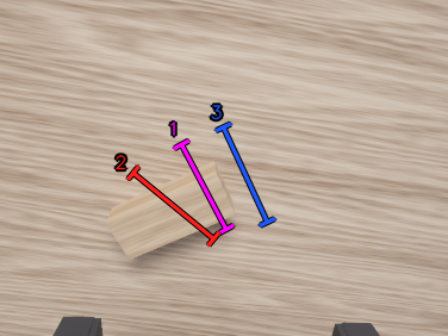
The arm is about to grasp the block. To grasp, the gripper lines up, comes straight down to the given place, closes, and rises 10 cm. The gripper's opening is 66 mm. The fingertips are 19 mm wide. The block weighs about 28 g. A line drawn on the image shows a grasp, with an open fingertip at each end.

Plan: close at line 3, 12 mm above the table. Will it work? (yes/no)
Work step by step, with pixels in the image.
Open fingertips: (223, 127) and (267, 222)
Way in: clear.
Between the pads: nothing. They close 4 mm to the side of it.
Answer: no
